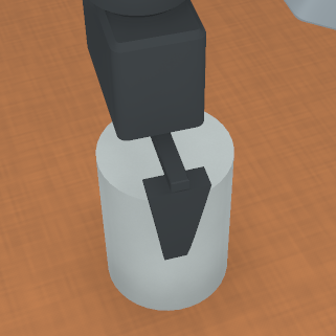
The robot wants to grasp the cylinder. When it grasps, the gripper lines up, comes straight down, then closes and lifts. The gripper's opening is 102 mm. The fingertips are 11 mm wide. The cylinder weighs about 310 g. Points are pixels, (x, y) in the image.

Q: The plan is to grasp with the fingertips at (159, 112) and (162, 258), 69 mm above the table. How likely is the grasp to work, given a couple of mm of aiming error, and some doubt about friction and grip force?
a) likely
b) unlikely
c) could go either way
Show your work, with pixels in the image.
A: Way in: clear.
The fingers overlap it by 22 mm from their tips.
Width at the pads: 68 mm
Once gripped, the pads press on it head-on.
Weight: about 310 g
Center of mass: (166, 209), 3 mm horizontally from the middle of where it's gripped
The pads can hold that.
Answer: a
